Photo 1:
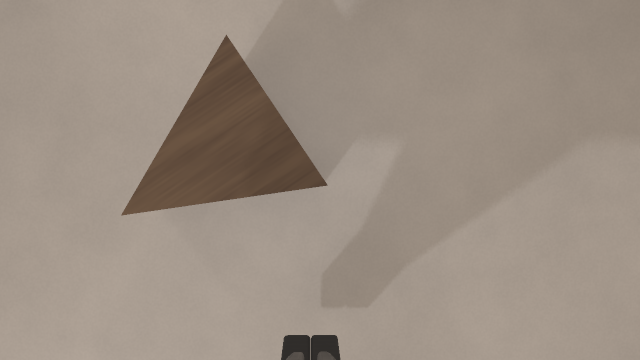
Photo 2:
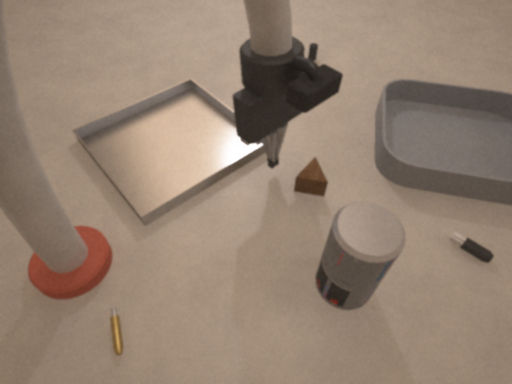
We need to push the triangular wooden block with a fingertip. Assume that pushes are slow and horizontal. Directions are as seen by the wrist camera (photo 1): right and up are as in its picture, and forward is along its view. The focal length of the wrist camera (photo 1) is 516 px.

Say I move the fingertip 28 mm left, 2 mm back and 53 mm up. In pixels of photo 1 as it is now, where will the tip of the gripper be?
(208, 161)

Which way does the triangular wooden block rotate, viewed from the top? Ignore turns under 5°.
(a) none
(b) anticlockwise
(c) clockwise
c
